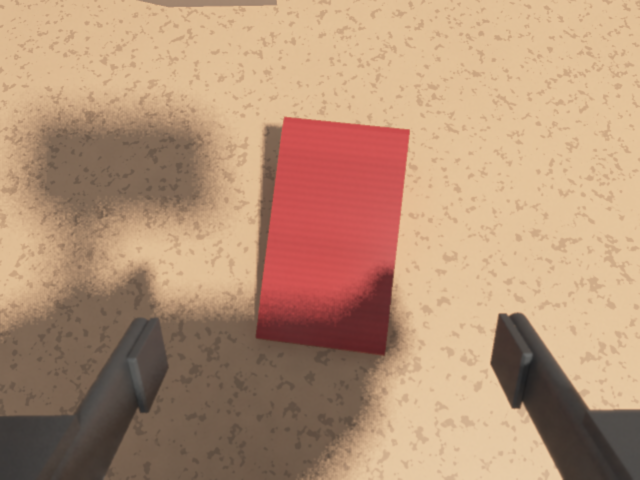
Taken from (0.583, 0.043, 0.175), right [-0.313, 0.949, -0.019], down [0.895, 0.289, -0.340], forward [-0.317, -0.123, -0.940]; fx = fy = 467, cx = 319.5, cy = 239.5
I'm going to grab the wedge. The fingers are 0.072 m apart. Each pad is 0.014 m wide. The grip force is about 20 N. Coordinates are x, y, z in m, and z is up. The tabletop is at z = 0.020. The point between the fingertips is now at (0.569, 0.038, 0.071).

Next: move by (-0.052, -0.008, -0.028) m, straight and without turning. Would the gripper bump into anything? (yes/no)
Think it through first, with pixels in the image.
Path of the gripper's tip: (328, 340) to (354, 185)
Height above the table: 0.051 m to 0.023 m
Nothing is in the way.
Answer: no

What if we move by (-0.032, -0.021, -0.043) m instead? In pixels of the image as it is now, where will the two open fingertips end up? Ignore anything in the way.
(191, 246) and (406, 243)

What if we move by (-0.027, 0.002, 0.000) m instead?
(221, 236) and (525, 231)

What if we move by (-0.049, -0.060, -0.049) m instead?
(116, 180) and (311, 177)

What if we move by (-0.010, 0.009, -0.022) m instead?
(238, 330) and (507, 326)

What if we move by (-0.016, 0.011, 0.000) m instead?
(236, 291) and (554, 287)

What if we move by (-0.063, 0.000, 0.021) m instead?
(252, 52) and (582, 45)

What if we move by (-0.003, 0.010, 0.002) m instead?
(210, 343) and (547, 338)
